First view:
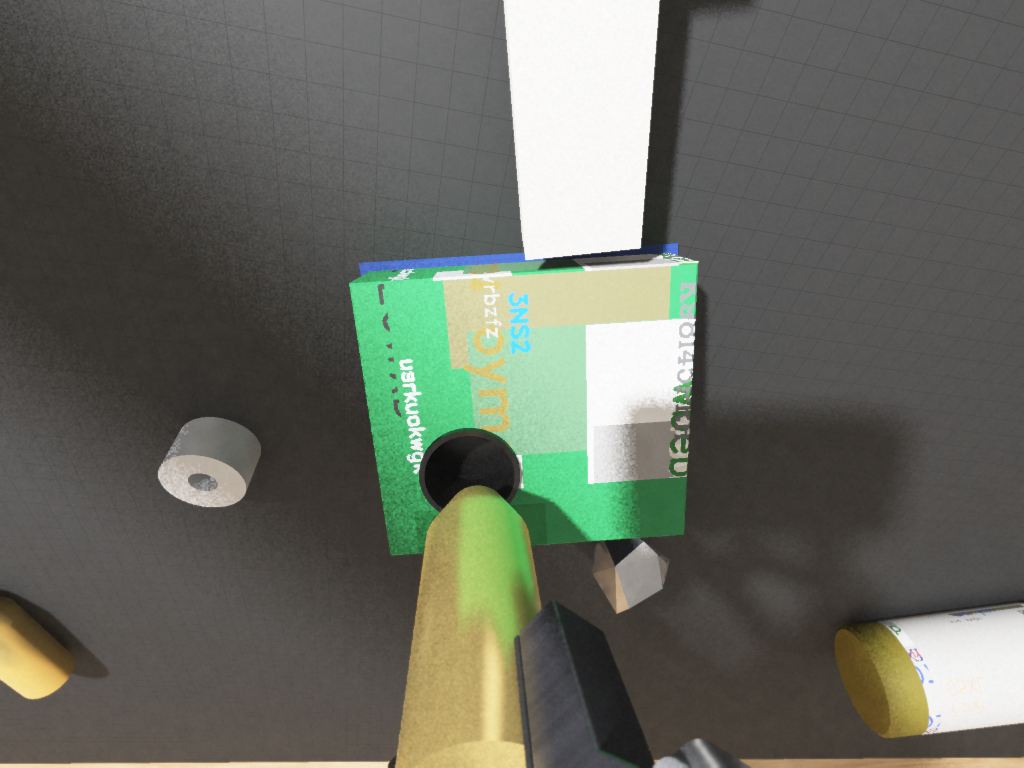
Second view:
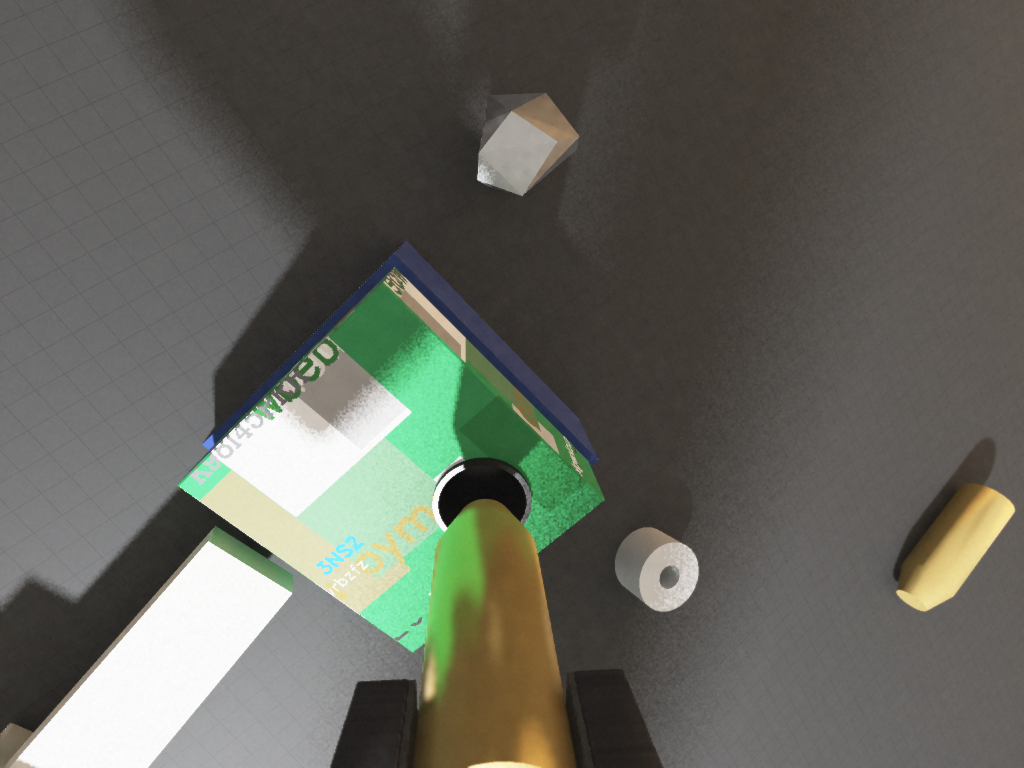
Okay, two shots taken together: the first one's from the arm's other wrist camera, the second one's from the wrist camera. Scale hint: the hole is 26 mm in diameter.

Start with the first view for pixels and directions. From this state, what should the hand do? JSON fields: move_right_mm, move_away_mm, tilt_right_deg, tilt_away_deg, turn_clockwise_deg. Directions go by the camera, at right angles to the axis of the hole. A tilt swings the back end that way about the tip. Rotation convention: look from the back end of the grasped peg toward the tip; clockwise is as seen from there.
{"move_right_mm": -2.6, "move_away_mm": -2.1, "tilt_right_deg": -2, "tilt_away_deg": 0, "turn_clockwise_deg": 0}

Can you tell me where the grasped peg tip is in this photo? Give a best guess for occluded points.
(477, 509)

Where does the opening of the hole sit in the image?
(469, 477)

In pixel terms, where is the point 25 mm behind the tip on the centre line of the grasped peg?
(478, 571)

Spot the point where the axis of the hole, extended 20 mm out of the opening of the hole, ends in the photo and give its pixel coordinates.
(466, 515)

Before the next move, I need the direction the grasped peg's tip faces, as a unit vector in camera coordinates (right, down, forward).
[-0.07, -0.33, 0.94]

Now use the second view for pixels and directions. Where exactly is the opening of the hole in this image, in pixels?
(482, 504)

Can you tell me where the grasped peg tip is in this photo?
(484, 522)

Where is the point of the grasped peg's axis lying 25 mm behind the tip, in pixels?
(487, 585)

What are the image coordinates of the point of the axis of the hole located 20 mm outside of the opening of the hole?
(485, 548)

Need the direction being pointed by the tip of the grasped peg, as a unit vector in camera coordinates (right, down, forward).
[-0.07, -0.33, 0.94]

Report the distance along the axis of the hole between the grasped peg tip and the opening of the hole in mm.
13.7 mm

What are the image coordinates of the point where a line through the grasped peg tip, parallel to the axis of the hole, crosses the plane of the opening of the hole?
(483, 494)

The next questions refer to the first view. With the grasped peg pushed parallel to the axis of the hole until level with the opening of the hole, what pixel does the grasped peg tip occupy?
(478, 484)
